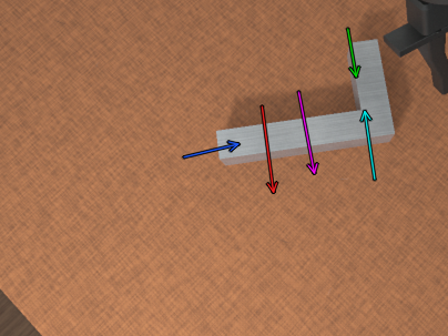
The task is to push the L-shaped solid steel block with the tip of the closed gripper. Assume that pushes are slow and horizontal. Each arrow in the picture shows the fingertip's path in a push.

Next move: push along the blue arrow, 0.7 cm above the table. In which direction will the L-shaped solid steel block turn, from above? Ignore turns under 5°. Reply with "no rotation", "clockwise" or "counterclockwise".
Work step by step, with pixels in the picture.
The push goes from (183, 157) to (238, 144).
In the picture, it goes mostly right.
The center of mass is at (324, 119).
The push's line passes through the center of mass.
Pushing right, through the center of mass, slides it with almost no turn.
Answer: no rotation
